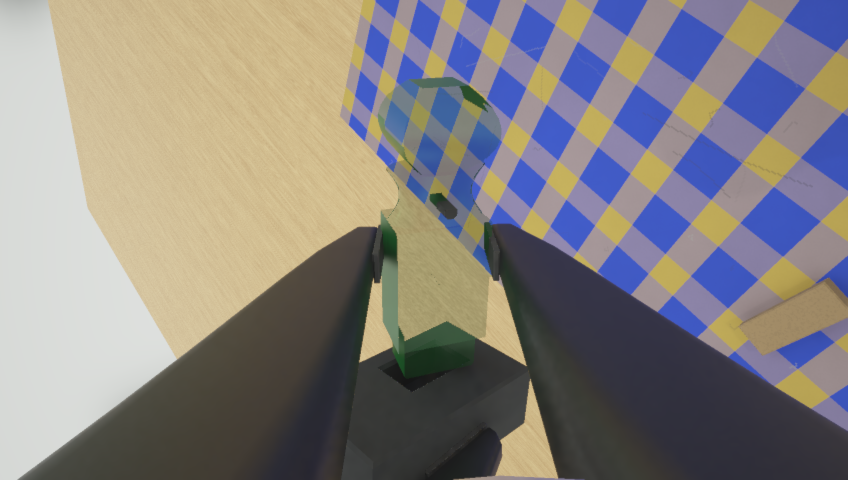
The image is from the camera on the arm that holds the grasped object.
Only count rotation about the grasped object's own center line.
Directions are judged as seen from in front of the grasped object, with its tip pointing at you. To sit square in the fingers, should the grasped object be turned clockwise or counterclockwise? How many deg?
18 degrees counterclockwise

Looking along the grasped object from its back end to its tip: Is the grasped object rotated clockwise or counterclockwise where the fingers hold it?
counterclockwise
